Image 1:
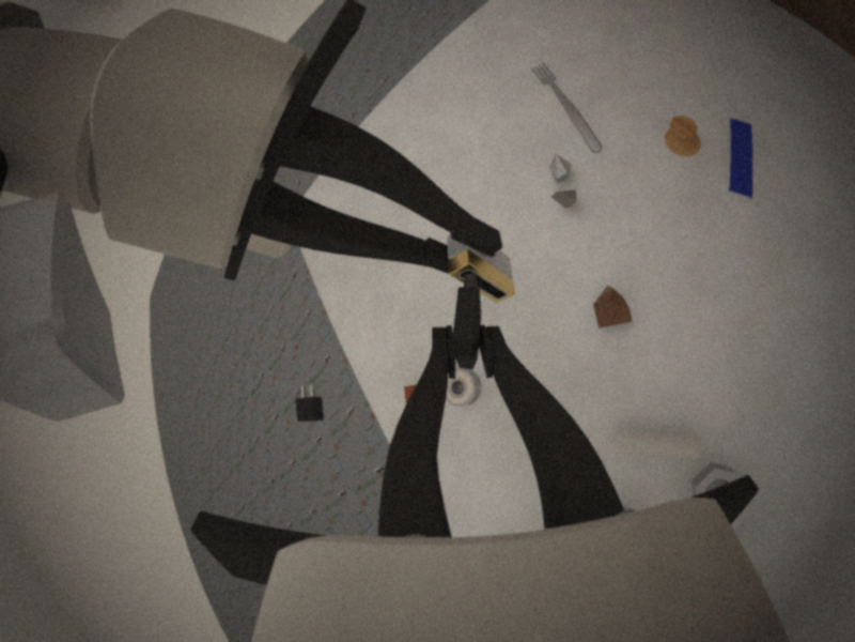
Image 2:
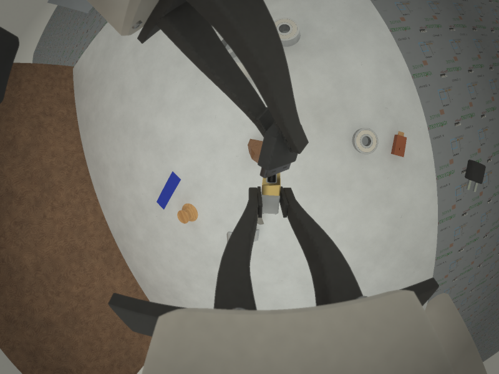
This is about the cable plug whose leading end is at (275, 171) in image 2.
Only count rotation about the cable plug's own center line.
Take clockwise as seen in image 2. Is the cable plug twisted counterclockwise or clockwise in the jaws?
Counterclockwise

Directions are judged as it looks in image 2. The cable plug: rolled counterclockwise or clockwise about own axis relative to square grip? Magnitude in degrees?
9° counterclockwise

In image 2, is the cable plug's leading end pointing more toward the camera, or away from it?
Away
